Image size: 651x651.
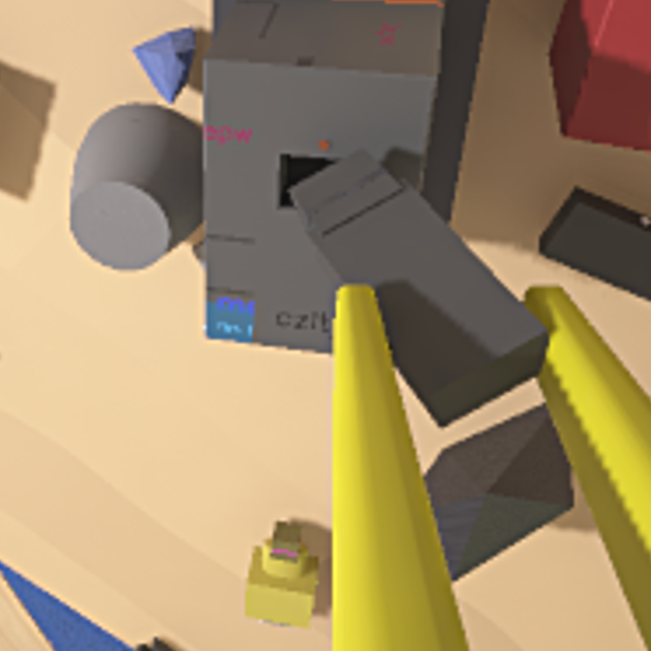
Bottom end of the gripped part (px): (332, 189)
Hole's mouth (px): (320, 185)
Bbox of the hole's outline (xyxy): [277, 153, 366, 216]
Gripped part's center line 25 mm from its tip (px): (400, 270)
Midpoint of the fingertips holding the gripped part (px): (445, 308)
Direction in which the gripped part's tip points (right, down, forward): [-0.34, -0.63, 0.70]
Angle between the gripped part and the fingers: 21°
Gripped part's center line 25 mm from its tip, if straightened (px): (315, 265)
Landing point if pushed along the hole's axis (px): (336, 173)
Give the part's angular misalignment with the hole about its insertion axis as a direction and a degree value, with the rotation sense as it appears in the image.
anticlockwise 22 deg
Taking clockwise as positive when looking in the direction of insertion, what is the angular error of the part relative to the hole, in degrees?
-22°
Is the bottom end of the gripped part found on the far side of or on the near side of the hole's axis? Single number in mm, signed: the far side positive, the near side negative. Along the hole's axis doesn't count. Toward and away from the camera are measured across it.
-3
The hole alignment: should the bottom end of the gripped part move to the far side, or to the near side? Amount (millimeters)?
3 mm to the far side
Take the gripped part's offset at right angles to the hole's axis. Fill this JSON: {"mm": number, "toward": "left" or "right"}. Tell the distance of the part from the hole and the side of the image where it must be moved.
{"mm": 2, "toward": "left"}
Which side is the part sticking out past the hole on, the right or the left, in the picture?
right
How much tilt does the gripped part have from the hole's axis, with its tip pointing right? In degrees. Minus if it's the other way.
-33
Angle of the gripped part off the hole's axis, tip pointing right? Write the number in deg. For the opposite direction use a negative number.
-33
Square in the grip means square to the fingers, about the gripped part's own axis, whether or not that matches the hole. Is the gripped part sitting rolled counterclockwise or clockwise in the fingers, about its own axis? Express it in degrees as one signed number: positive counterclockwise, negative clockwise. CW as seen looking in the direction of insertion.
22
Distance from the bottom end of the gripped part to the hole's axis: 4 mm
